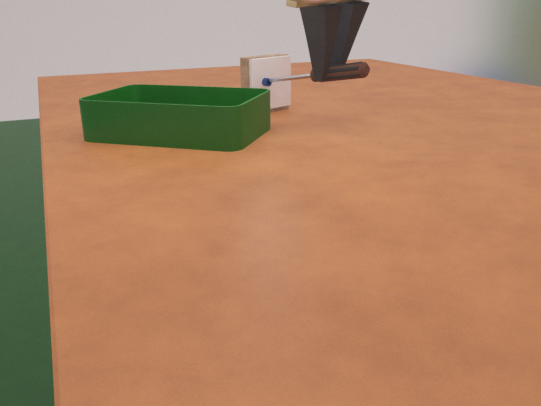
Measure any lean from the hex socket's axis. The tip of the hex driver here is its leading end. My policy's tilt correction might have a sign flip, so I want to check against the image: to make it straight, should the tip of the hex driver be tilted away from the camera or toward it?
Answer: The tip should be tilted toward the camera.
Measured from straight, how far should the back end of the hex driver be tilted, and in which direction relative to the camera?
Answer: 2°, away from the camera
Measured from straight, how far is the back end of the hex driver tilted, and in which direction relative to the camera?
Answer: 2°, toward the camera
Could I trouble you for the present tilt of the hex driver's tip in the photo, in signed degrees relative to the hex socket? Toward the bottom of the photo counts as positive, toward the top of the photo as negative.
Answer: +9°
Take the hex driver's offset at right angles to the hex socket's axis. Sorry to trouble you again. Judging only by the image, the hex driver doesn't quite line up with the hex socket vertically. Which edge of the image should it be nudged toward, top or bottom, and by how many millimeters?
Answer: Bottom, 2.8 mm
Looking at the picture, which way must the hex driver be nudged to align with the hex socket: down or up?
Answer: Down
